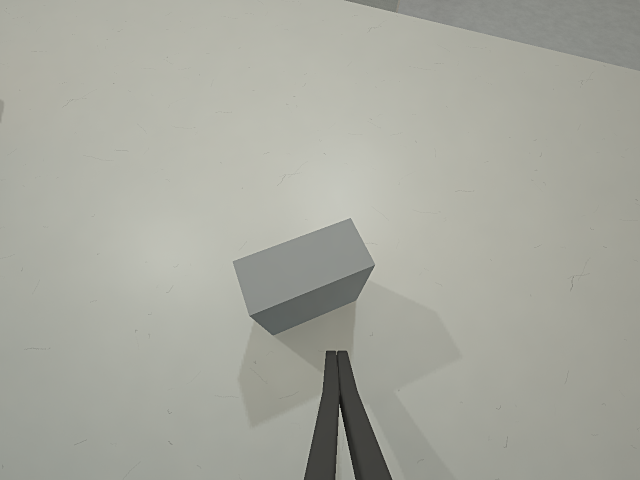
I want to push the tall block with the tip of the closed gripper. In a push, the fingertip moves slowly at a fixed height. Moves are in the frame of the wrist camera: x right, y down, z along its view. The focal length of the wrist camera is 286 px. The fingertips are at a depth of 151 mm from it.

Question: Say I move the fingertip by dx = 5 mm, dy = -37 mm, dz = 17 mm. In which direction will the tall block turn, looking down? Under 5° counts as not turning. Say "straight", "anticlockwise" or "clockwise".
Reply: anticlockwise
